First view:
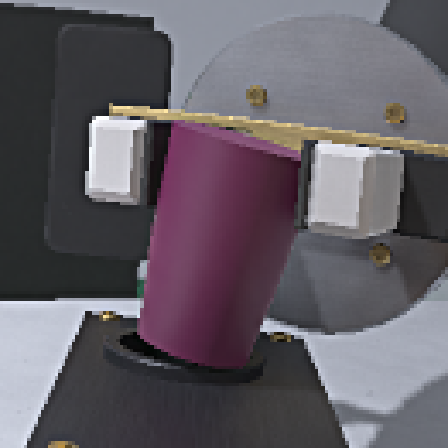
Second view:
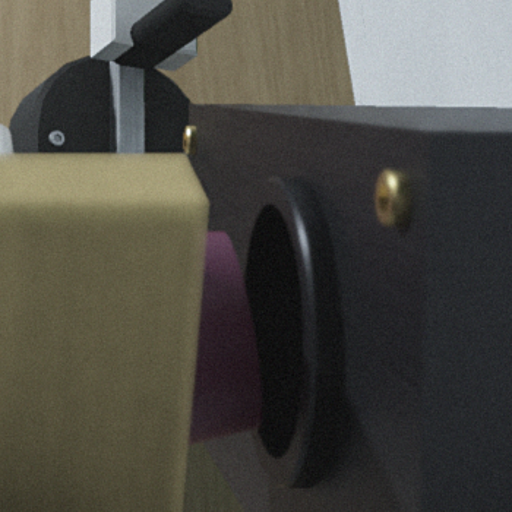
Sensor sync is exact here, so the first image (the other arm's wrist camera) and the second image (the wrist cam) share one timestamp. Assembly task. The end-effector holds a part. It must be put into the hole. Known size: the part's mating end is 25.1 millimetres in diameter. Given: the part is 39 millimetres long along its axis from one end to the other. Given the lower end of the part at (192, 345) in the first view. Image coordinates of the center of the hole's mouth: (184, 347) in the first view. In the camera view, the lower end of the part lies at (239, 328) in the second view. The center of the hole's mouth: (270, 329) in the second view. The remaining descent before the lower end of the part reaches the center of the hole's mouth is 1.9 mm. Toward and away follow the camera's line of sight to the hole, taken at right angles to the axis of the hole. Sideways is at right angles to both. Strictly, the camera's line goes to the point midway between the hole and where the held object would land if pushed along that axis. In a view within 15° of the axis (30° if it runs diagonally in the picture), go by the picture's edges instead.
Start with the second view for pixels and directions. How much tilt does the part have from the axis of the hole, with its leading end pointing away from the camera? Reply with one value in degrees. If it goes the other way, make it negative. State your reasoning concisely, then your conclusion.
If it were straight, the part would be seen about 78° from end-on
It's seen about 82° from end-on
Its back end leans 82 - 78 = 4° away from the camera, so its leading end points toward the camera
Answer: -4
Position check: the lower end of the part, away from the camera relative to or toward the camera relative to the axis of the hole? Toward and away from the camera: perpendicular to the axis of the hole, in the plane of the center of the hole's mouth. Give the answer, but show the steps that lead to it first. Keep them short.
The second view: leading end at (239, 328), hole at (270, 329)
The first view: leading end at (192, 345), hole at (184, 347)
Let g be the gap along the axis, d the offset away from the second view's camera, and s the offset downward in the second view
s ≈ 0.0 mm
In the second view it looks 3.3 mm out along the axis: 0.97 g + 0.23 d = 3.3
In the first view it looks 0.5 mm out along the axis: 0.97 g - 0.22 d + 0.05 s = 0.5
Solving: g = 1.9 mm, d = 6.2 mm
Answer: Away
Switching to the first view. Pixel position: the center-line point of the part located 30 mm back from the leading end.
(234, 187)
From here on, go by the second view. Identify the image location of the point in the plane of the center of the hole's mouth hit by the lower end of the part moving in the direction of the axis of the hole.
(256, 329)
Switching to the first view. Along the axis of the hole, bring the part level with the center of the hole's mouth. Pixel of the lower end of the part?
(191, 355)
